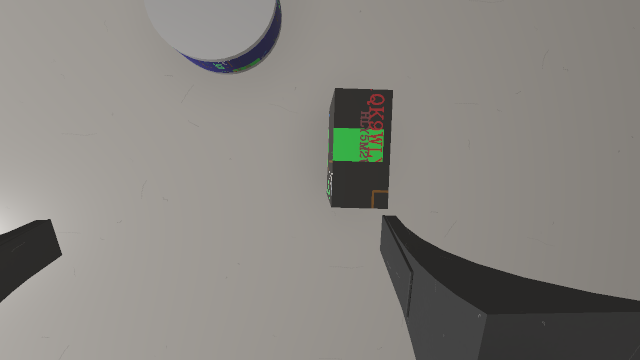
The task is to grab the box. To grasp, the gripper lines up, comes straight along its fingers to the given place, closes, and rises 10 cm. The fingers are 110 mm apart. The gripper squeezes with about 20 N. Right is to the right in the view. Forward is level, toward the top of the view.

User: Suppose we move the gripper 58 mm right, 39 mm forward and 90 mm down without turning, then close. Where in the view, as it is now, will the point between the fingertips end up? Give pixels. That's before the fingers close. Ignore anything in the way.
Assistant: [355, 138]

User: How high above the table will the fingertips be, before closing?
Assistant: 45 mm

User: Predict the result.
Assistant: It's held firmly, and lifts cleanly.

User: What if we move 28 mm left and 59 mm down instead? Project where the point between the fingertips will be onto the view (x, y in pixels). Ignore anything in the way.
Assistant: [203, 207]

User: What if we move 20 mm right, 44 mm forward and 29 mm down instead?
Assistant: [285, 117]
